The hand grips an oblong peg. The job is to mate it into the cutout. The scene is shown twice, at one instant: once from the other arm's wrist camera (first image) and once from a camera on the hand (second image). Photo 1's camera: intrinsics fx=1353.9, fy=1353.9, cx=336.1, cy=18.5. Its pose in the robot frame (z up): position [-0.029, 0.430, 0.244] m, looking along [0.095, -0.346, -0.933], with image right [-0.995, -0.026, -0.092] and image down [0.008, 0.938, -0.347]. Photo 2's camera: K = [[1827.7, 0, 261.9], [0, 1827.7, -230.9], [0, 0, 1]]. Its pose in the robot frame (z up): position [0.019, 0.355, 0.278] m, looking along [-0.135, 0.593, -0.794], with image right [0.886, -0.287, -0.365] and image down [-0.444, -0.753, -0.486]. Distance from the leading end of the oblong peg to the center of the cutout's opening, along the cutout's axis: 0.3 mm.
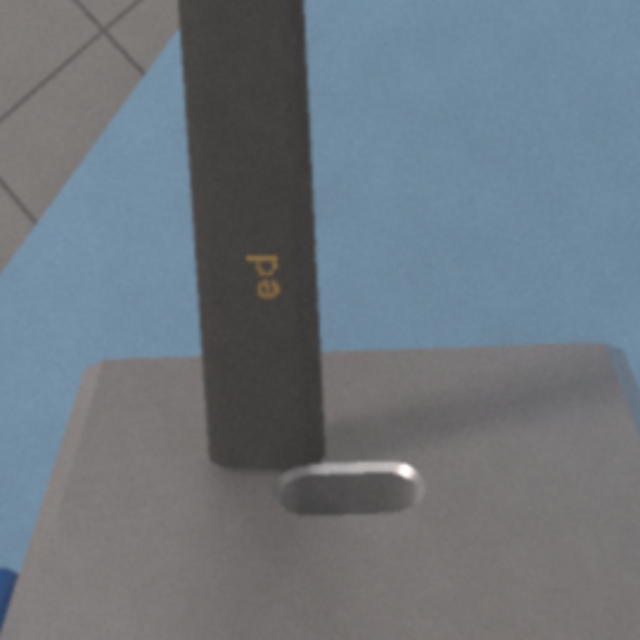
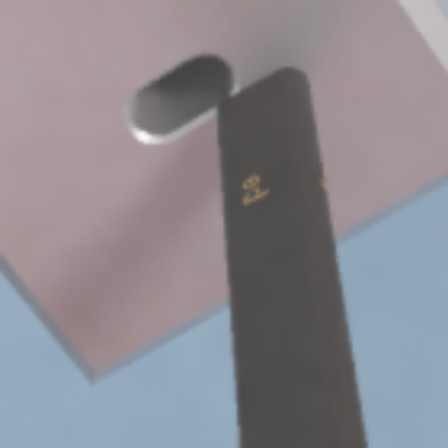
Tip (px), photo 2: [262, 98]
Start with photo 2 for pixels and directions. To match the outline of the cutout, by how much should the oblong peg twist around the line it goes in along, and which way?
Anticlockwise, 2°.
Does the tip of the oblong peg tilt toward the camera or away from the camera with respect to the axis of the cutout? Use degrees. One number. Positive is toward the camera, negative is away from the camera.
4
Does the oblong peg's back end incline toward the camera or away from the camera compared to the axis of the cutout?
Away
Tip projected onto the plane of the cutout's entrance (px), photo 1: [267, 460]
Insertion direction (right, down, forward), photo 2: [-0.01, -0.30, 0.95]
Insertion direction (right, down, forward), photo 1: [0.04, 0.96, 0.29]
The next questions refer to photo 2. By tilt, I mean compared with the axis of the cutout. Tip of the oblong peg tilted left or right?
Left
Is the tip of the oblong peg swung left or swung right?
It's swung left.
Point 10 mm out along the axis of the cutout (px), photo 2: [177, 157]
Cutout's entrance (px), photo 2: [181, 98]
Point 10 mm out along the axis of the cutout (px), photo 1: [343, 364]
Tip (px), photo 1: [267, 456]
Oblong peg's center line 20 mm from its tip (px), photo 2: [278, 240]
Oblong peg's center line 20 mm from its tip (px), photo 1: [252, 198]
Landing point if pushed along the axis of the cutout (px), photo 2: [262, 96]
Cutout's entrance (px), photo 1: [348, 488]
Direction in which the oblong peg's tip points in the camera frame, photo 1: [0.04, 0.98, 0.21]
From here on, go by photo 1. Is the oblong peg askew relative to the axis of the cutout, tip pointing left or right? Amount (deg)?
0°
